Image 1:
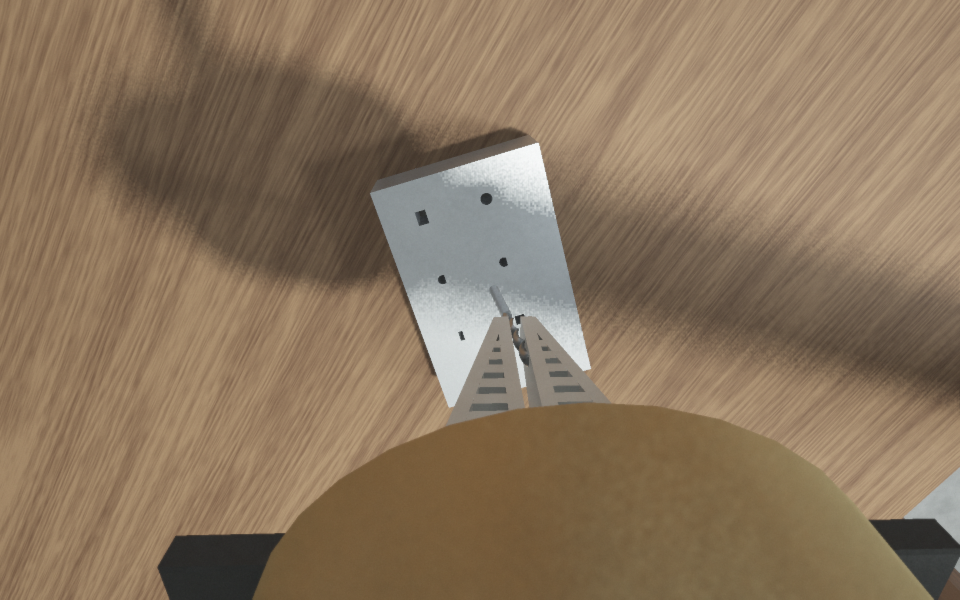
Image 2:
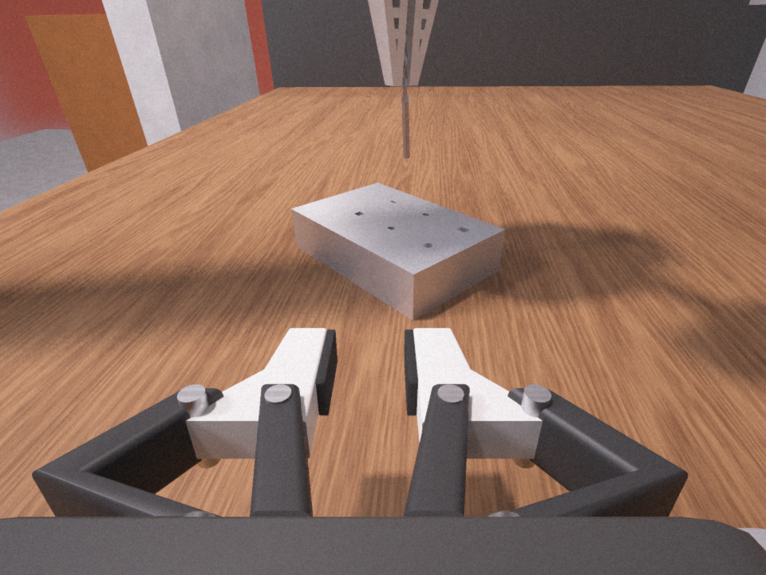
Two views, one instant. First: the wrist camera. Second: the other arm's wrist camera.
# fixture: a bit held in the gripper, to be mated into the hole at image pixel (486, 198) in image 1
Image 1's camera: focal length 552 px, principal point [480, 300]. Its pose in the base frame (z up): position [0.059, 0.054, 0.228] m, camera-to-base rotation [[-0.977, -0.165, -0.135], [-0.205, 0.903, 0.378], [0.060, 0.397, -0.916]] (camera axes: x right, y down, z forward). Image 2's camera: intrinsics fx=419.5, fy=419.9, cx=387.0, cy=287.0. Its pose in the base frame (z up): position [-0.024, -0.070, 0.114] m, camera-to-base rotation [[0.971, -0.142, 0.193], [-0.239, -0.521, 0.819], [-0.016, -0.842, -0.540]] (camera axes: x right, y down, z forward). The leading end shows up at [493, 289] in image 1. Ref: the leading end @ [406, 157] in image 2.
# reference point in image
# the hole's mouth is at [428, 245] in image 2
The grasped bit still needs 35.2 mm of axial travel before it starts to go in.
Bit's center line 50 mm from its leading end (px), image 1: [525, 354]
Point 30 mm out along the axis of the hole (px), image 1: [492, 220]
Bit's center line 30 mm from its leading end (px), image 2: [404, 87]
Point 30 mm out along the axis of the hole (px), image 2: [430, 182]
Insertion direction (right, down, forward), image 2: [0.02, 0.84, 0.54]
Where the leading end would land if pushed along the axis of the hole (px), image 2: [406, 227]
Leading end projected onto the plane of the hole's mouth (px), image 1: [486, 255]
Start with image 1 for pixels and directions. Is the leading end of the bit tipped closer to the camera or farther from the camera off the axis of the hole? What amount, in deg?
Farther, 2 deg
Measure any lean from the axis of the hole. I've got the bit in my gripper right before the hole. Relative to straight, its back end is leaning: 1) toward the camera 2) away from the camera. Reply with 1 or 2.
1
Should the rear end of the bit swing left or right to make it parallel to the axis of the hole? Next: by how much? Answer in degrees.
Left, 5 deg
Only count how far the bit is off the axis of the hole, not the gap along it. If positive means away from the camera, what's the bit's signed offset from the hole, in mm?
+21 mm
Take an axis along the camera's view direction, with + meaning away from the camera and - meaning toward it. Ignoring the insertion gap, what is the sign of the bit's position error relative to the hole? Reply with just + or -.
+
